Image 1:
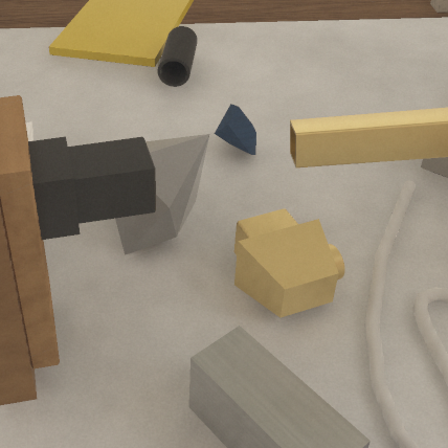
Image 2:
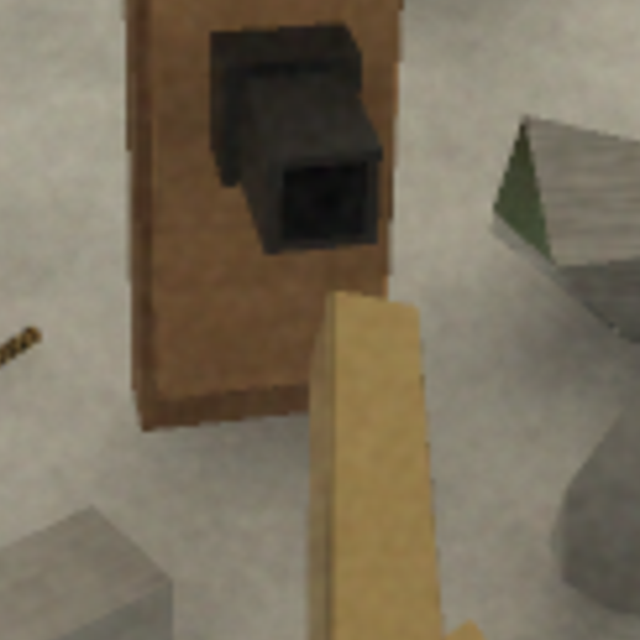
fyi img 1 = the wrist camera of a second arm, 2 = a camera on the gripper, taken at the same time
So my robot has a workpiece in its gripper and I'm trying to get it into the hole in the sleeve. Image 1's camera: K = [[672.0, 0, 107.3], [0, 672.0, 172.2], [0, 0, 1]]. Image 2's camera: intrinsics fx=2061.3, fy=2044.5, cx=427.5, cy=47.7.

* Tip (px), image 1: (292, 143)
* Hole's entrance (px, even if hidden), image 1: (150, 174)
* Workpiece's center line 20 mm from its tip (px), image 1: (371, 137)
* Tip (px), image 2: (364, 337)
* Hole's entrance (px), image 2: (323, 202)
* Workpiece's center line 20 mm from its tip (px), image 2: (367, 440)
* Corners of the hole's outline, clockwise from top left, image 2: (282, 169), (367, 162), (364, 234), (280, 242)
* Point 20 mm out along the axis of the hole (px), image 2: (358, 290)
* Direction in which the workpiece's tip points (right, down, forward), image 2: [-0.04, -0.39, 0.92]
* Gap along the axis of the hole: 38 mm
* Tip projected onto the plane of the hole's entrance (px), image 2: (296, 162)
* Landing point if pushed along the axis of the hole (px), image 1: (152, 163)

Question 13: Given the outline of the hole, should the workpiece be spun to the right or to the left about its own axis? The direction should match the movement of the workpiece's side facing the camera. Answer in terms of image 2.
Left

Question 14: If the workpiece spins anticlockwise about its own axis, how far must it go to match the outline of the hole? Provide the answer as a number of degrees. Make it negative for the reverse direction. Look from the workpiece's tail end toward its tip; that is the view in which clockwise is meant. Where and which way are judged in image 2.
12

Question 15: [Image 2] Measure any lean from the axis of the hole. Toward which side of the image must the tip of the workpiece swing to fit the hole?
Left

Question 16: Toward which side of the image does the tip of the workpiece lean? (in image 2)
Right

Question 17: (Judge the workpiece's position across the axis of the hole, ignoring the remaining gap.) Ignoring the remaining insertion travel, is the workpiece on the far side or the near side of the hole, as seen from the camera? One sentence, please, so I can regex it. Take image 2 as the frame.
It is on the near side.

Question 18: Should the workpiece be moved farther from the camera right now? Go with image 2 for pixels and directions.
Yes

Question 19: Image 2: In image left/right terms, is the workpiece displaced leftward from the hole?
Yes

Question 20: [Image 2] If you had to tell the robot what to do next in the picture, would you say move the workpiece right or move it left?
I'd say move it right.

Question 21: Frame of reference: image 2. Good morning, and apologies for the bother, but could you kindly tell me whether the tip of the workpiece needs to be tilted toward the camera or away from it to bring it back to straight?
Toward

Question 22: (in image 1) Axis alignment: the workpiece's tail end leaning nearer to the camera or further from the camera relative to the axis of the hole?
Nearer
